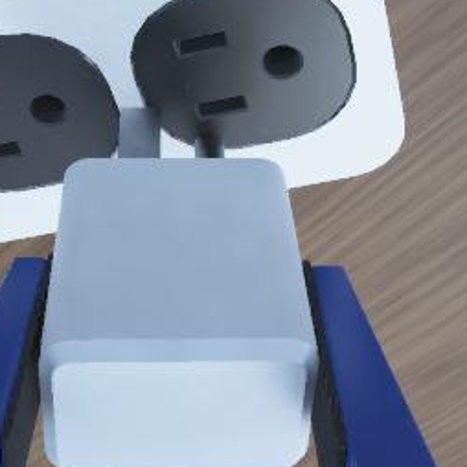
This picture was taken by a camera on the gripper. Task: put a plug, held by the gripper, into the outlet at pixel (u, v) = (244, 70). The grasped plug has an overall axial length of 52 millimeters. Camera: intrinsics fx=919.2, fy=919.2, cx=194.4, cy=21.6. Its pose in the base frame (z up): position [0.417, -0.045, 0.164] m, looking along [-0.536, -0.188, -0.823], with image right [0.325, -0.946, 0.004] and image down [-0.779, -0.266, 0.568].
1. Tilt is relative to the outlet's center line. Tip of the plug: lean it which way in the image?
Right
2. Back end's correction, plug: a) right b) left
b
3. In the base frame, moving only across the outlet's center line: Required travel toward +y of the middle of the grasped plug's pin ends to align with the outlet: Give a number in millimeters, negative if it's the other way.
-6.0
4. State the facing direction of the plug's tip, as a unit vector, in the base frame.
[-0.09, 0.00, -1.00]
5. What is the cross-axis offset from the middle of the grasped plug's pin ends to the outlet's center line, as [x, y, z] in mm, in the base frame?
[17.0, -6.0, 0.0]
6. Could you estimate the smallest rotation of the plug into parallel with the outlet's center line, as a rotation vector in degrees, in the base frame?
[0, -5, 0]
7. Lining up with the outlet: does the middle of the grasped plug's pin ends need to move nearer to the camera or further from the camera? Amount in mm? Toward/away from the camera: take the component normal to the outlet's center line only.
nearer, 13.9 mm
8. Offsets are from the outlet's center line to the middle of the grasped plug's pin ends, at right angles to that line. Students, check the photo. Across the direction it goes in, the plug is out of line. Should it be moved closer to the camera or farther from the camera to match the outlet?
Closer
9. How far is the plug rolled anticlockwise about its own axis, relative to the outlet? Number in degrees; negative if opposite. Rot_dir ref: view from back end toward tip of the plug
-16
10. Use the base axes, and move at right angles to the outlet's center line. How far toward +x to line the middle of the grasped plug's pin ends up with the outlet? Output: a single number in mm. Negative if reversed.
+17.0
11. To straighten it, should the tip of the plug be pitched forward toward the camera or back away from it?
The tip should be pitched forward toward the camera.
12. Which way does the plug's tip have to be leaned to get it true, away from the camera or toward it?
Toward
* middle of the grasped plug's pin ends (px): (172, 142)
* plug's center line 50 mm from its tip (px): (178, 408)
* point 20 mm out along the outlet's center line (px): (251, 160)
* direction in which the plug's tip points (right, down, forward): [-0.03, -0.50, 0.87]
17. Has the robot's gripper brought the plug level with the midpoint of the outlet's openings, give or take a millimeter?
yes
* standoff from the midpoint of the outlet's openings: 0.7 mm
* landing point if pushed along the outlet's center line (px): (172, 139)
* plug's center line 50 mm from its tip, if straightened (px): (165, 431)
